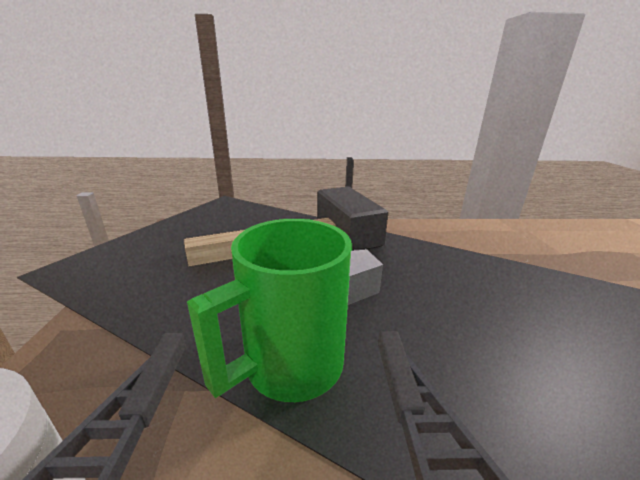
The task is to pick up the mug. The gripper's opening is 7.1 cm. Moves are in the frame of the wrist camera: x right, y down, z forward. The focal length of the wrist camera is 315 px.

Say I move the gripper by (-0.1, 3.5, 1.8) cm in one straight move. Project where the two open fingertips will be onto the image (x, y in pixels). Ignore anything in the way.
(201, 409) and (369, 406)

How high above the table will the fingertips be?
5.3 cm

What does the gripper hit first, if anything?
Nothing

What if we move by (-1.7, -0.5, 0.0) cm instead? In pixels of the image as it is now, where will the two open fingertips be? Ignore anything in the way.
(140, 326) and (333, 325)

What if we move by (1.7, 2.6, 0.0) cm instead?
(232, 411) and (424, 408)

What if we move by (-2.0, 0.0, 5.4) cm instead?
(190, 307) and (322, 306)

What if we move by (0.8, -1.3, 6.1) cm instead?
(246, 281) and (372, 280)

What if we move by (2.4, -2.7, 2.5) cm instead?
(262, 261) and (420, 261)

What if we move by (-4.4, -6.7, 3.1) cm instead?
(119, 175) and (272, 176)

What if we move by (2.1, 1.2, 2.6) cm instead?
(256, 346) and (413, 345)

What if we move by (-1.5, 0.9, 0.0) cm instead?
(144, 363) and (337, 361)
